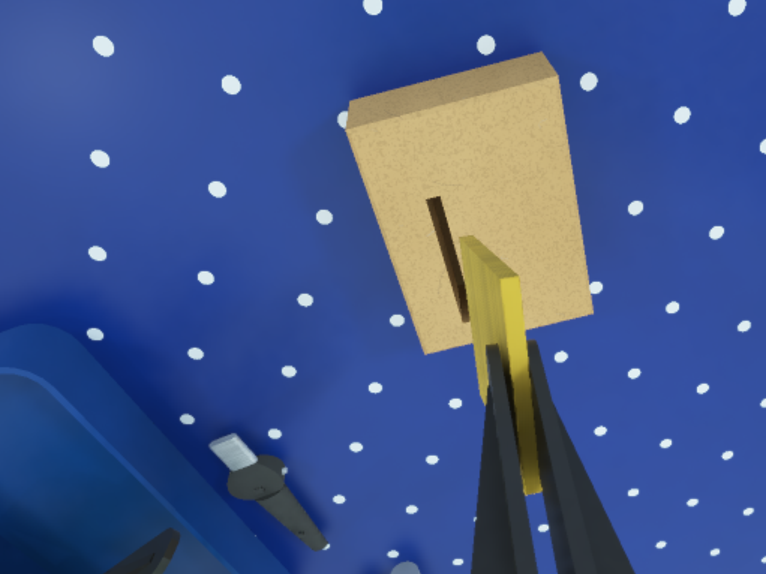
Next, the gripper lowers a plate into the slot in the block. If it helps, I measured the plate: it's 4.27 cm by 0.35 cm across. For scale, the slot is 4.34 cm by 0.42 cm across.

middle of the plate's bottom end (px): (476, 317)
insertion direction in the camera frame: [-0.12, -0.60, 0.79]
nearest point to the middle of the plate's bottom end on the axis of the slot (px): (460, 322)
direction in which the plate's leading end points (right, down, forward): [-0.18, -0.29, 0.94]
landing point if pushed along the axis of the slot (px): (466, 259)
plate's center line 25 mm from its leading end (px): (492, 343)
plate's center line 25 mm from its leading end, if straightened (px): (486, 377)
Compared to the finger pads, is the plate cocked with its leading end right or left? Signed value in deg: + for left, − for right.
6
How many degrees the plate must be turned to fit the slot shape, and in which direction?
8° counterclockwise
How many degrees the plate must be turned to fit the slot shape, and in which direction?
8° counterclockwise
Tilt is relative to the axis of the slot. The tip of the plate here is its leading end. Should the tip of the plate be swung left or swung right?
It should be swung right.
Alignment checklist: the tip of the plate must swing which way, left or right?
right
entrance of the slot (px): (452, 263)
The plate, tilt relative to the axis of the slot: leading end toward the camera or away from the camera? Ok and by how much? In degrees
19 degrees away
